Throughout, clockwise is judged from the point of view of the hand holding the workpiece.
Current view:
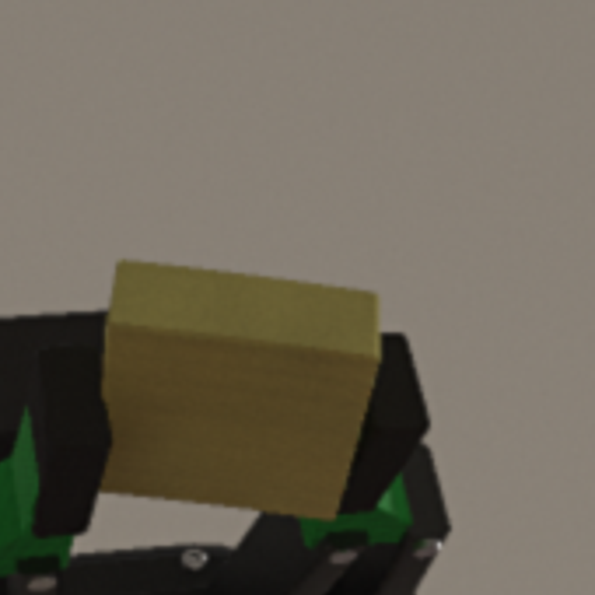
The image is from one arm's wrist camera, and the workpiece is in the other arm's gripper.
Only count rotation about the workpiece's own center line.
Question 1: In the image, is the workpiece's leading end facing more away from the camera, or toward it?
Toward
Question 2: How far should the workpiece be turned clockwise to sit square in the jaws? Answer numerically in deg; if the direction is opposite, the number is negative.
16
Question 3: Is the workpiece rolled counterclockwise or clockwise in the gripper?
Counterclockwise
